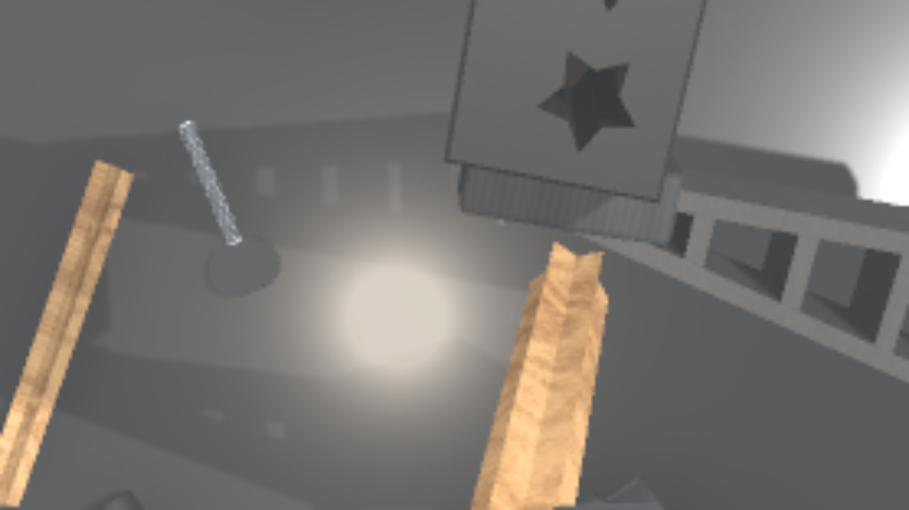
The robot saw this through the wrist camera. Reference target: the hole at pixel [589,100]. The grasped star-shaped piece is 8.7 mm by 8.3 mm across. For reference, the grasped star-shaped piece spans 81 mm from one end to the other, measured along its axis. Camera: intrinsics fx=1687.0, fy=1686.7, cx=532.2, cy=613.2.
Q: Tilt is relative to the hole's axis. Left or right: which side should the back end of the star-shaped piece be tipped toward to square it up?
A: Right
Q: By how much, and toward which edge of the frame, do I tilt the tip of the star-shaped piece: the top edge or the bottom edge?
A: 4.3° toward the bottom edge
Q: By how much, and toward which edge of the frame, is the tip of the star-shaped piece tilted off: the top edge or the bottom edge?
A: 4.3° toward the top edge
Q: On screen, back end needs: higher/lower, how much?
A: Higher, 4.3°
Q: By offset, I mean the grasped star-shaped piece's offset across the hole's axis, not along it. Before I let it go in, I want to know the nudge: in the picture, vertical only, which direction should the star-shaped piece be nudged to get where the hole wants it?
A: Up
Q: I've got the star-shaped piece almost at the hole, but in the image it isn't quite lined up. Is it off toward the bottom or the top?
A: bottom
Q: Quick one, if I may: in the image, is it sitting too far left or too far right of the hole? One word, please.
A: left
